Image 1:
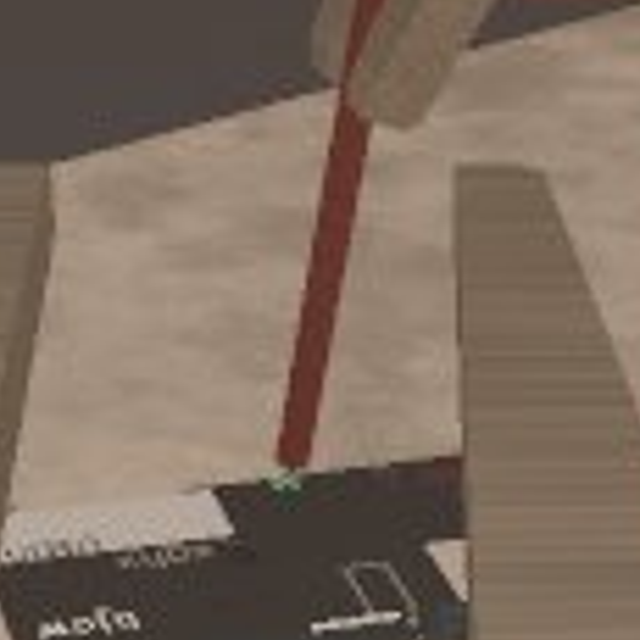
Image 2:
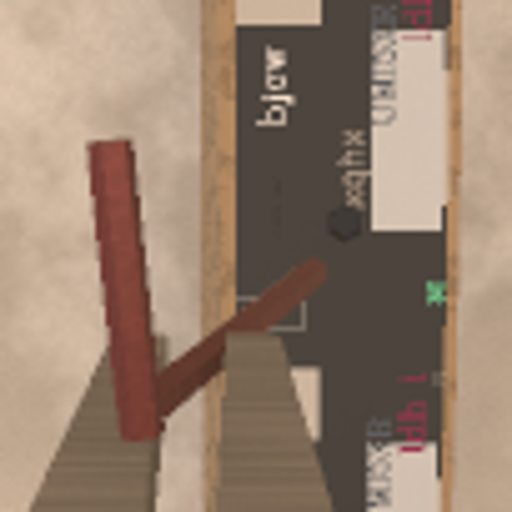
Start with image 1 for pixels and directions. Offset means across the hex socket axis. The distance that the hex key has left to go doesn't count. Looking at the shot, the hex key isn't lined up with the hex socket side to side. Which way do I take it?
Left

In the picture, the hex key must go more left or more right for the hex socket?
More left

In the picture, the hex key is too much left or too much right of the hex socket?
Too much right

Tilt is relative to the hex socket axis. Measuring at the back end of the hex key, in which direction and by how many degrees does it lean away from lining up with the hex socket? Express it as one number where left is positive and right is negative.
-5°

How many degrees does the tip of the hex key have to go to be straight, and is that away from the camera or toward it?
13°, toward the camera

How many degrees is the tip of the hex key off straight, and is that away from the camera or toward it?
13°, away from the camera

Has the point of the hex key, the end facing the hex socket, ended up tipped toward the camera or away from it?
Away from it

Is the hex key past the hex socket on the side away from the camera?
No
